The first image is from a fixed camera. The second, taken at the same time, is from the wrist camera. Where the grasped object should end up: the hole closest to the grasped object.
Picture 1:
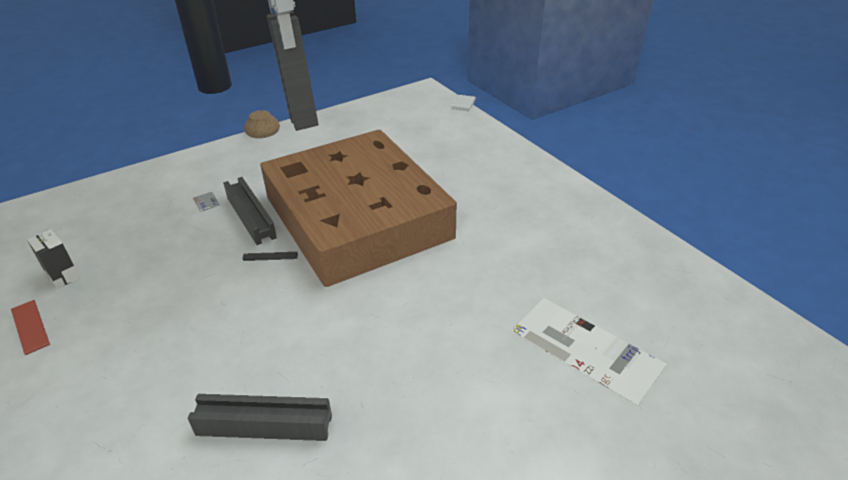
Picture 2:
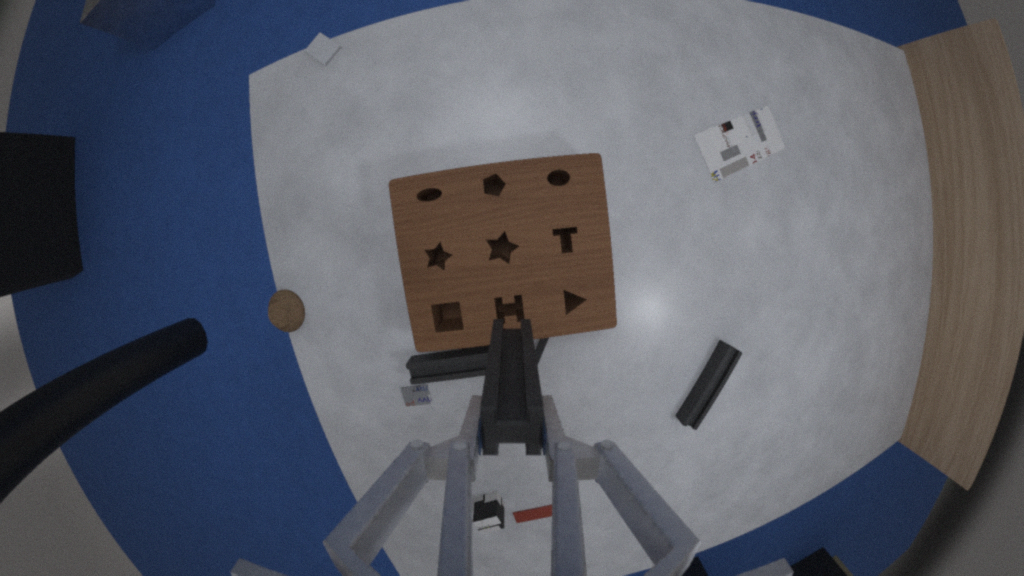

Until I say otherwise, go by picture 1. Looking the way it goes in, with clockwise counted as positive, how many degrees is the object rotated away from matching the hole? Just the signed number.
+7

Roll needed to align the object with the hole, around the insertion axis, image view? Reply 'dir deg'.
ccw 7

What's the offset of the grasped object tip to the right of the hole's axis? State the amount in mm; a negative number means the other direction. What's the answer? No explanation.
3.7

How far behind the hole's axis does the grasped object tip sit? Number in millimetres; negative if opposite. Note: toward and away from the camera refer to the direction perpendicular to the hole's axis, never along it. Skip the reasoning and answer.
0.2

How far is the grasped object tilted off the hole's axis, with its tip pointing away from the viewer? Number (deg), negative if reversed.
-1

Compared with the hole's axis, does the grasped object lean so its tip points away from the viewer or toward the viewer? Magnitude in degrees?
1° toward

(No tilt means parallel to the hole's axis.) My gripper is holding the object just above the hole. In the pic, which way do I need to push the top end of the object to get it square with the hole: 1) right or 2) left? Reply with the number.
1

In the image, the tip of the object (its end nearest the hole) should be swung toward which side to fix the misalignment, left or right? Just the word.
left

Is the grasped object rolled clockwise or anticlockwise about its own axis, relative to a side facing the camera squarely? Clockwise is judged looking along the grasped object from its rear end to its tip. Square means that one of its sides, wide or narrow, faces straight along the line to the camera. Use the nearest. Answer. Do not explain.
anticlockwise
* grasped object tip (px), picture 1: (304, 123)
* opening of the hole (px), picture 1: (312, 193)
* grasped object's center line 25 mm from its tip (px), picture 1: (299, 101)
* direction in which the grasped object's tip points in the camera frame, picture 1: [0.06, 0.77, 0.63]
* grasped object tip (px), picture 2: (512, 335)
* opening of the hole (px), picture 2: (509, 309)
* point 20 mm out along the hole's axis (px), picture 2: (509, 315)
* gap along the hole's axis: 85.3 mm
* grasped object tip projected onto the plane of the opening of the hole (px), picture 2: (510, 305)
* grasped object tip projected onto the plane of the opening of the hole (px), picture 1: (315, 193)

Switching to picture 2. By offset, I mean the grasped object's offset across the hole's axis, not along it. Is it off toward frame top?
Yes

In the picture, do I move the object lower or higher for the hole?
Move it lower in the picture.
